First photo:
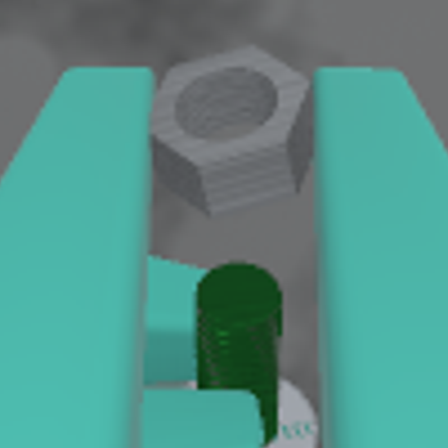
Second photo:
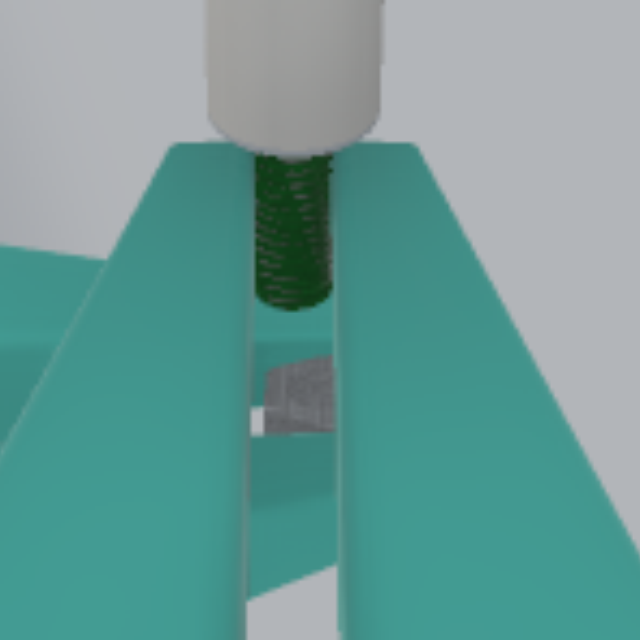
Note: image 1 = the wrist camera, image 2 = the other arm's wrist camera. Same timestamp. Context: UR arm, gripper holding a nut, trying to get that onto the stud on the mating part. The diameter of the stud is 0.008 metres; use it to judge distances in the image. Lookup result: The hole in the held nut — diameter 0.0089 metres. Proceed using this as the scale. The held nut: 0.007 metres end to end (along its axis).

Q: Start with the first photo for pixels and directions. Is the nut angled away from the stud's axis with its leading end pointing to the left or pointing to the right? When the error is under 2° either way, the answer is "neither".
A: right

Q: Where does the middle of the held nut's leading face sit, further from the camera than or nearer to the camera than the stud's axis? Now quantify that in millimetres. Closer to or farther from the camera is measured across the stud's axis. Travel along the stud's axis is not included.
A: further, 3.8 mm

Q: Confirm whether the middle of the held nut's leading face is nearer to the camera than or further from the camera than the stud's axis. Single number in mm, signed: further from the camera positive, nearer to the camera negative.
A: 3.8

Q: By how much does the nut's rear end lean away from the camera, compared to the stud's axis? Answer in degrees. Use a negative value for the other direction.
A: -1
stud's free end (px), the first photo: x=238, y=292
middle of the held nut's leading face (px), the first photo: x=240, y=159
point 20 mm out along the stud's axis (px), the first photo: x=239, y=129
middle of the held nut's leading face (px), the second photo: x=329, y=387
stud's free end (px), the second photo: x=292, y=287
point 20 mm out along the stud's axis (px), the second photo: x=291, y=447
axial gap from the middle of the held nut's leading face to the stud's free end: 12.8 mm
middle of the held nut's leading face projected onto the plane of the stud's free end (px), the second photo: x=332, y=283
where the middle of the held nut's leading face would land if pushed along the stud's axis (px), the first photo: x=239, y=260

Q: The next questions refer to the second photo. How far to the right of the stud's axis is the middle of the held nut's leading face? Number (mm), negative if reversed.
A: 3.7

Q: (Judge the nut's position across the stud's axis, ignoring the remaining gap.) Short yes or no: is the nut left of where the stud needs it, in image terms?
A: No
